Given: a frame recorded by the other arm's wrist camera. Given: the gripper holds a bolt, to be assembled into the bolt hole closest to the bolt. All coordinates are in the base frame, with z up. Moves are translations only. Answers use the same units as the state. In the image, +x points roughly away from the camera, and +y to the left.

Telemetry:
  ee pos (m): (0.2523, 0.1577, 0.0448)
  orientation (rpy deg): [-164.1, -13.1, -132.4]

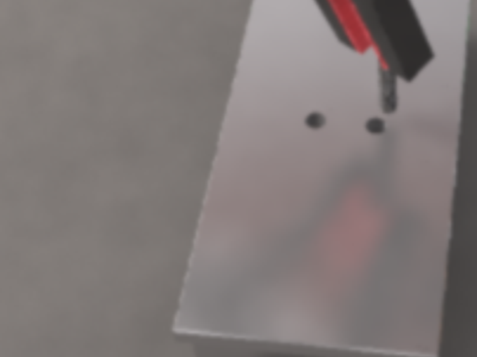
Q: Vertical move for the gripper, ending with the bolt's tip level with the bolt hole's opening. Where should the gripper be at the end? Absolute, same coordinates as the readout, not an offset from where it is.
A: (0.2523, 0.1577, 0.0402)
